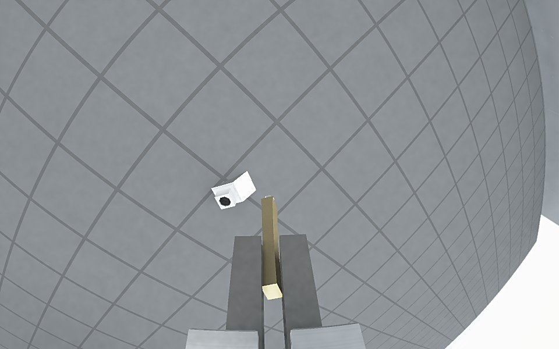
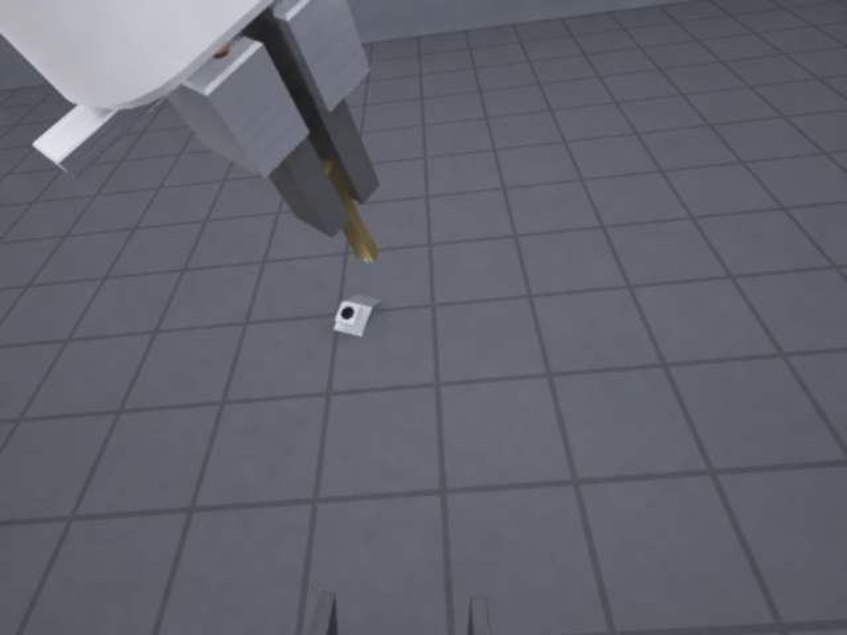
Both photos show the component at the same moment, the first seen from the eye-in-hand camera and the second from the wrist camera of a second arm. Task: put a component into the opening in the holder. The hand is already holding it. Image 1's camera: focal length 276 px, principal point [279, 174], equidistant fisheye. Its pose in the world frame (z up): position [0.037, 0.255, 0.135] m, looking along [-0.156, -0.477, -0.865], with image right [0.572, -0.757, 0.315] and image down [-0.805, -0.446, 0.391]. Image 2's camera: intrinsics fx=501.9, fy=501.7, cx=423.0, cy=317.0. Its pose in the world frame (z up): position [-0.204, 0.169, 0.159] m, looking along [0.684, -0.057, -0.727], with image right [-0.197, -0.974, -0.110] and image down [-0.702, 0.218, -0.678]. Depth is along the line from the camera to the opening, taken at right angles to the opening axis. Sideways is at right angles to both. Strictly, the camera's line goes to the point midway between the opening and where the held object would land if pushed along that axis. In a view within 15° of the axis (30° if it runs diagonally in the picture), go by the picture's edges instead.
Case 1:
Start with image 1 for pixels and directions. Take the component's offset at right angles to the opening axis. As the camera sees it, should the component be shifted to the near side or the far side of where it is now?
the far side
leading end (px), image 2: [370, 259]
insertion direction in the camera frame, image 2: [0.24, 0.37, 0.90]

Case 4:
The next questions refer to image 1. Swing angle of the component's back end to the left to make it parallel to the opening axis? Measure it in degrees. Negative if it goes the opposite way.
4
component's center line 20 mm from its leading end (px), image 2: [358, 236]
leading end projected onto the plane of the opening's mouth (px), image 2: [373, 263]
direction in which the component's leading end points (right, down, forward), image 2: [0.20, 0.44, 0.87]
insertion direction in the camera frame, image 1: [0.04, -0.52, 0.85]
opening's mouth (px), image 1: [224, 201]
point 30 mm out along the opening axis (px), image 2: [322, 287]
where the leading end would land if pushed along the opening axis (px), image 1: [269, 195]
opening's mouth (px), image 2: [347, 313]
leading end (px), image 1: [269, 199]

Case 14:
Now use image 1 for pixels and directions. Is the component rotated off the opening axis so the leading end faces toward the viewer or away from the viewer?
away

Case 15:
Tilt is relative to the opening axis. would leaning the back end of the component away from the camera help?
yes
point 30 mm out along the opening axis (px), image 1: [214, 234]
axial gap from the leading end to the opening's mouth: 3.9 mm
